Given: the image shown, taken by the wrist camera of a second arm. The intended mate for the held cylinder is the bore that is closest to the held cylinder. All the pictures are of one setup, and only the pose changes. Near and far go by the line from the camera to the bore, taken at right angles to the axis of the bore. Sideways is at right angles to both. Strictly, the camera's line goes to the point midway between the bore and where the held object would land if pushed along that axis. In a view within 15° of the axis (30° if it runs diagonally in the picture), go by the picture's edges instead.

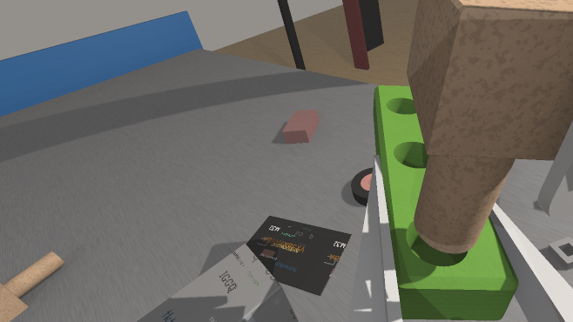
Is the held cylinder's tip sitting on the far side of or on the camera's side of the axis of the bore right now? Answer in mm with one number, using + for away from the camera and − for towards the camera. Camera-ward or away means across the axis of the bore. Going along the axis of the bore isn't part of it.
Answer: -4.3

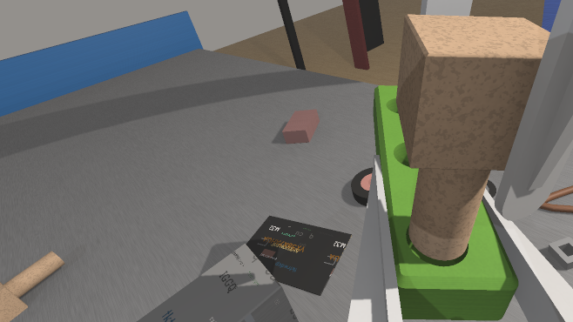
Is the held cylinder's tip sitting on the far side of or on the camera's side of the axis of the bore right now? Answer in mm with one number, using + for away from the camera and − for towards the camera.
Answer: 0.0

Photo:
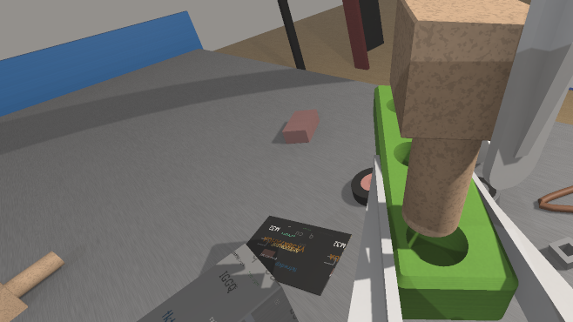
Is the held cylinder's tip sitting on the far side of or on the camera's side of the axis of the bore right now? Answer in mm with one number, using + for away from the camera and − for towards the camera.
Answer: +3.4

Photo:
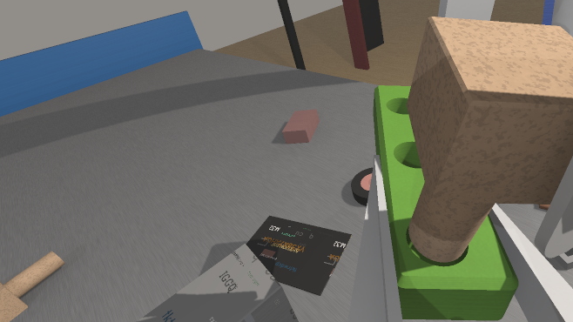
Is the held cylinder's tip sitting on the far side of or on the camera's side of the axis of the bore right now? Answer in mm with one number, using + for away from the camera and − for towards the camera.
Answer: +0.2

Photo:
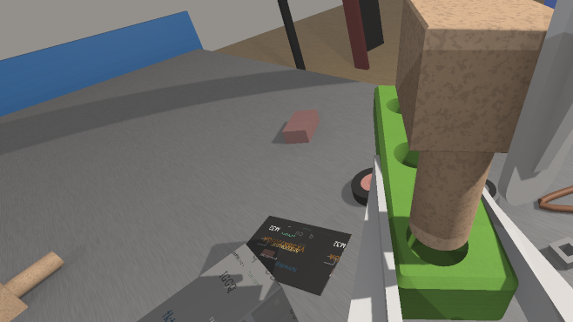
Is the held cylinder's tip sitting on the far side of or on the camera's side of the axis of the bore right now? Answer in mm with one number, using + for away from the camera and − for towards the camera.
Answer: -0.3

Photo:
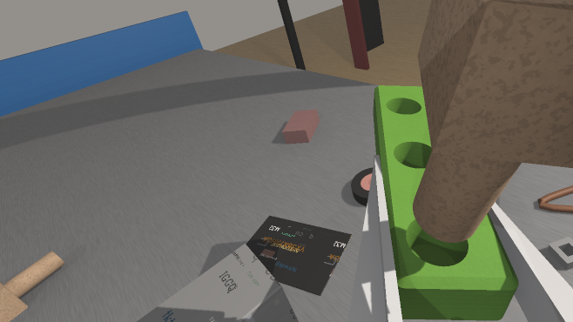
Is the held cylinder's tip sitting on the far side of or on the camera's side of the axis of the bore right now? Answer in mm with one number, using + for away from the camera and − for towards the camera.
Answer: -3.7

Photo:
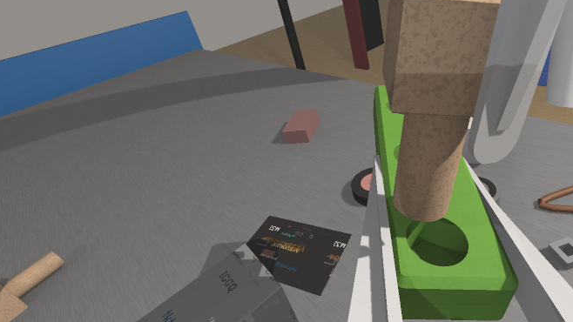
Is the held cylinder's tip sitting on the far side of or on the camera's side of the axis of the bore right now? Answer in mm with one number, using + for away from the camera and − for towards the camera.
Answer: +6.2

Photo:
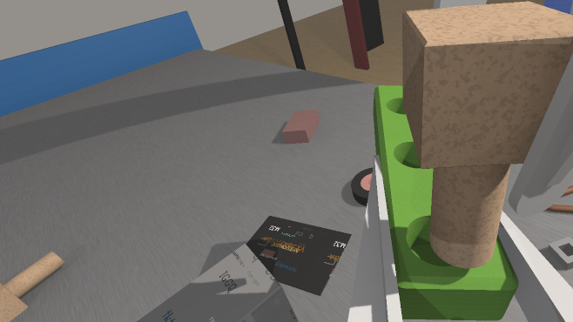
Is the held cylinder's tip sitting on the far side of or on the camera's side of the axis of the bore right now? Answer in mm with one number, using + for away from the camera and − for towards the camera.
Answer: -2.4
